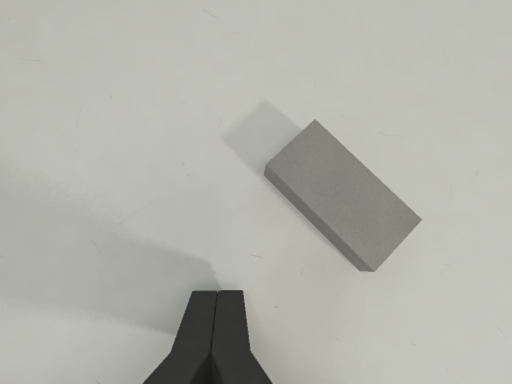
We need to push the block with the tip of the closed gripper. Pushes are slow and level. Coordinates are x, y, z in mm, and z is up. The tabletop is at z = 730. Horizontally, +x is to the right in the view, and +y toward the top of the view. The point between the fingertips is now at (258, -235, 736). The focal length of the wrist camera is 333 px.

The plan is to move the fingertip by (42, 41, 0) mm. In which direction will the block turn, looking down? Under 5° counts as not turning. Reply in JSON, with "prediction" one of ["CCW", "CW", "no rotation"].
{"prediction": "no rotation"}
